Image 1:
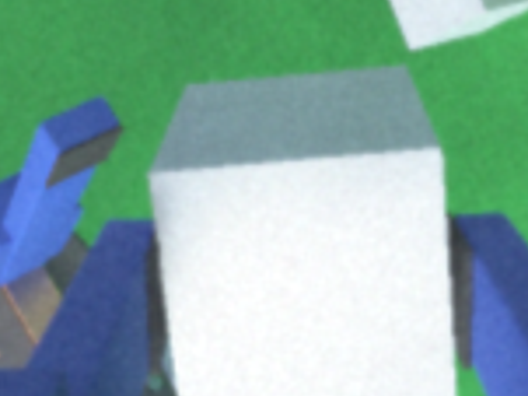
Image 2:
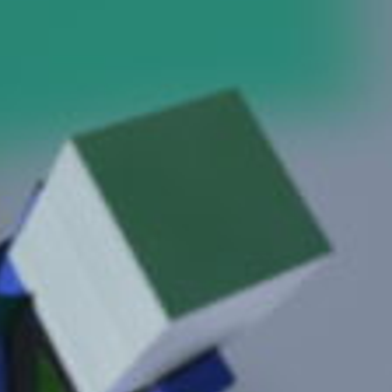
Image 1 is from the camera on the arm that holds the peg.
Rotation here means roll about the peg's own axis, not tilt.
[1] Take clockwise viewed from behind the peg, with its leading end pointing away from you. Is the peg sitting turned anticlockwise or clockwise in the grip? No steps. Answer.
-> anticlockwise
